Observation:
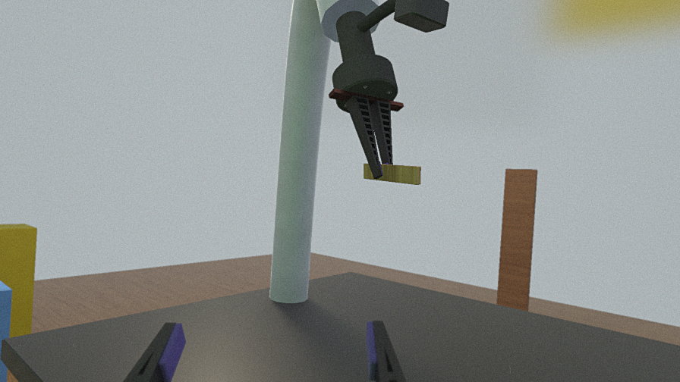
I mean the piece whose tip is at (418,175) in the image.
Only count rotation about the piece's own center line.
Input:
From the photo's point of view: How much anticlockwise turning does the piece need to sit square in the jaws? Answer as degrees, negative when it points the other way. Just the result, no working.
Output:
-7
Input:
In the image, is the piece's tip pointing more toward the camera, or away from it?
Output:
toward
